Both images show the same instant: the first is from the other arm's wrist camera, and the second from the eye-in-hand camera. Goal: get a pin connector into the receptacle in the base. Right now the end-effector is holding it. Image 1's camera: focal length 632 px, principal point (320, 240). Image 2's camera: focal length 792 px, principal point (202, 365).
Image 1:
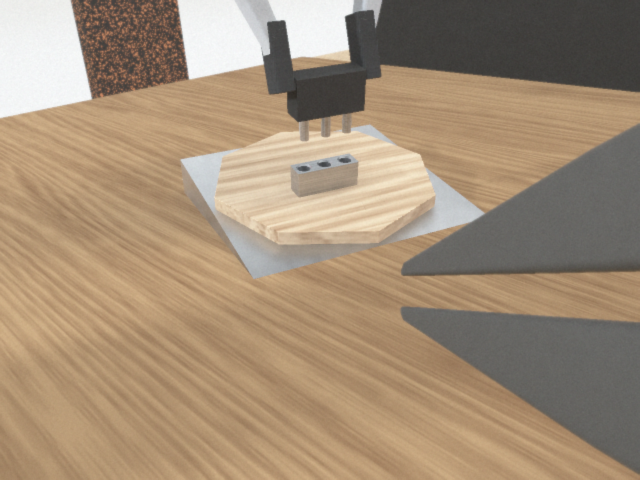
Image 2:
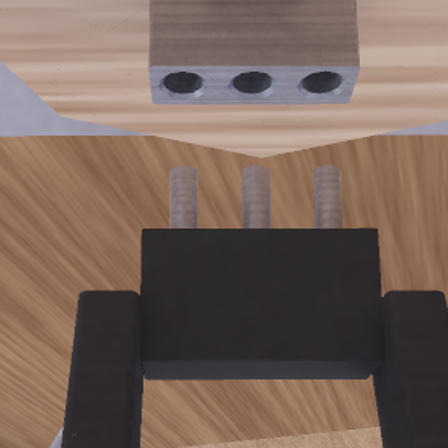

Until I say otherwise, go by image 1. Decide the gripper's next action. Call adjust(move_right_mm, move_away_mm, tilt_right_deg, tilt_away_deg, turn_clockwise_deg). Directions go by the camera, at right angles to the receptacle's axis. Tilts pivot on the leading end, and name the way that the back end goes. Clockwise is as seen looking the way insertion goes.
adjust(-0.3, 0.2, 0, 0, 0)
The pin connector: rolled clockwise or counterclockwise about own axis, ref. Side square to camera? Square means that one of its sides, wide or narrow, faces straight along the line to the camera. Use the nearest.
Counterclockwise
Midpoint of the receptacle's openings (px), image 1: (324, 163)
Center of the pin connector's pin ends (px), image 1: (325, 135)
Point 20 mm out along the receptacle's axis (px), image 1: (325, 128)
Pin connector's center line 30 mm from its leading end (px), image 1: (326, 79)
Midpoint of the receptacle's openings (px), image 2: (252, 85)
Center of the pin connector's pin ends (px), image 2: (255, 172)
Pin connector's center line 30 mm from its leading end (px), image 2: (259, 344)
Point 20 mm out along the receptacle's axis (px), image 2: (254, 192)
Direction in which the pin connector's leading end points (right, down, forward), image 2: [0.00, -0.97, 0.24]
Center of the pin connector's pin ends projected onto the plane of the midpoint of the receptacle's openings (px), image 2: (253, 86)
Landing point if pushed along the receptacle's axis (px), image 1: (325, 163)
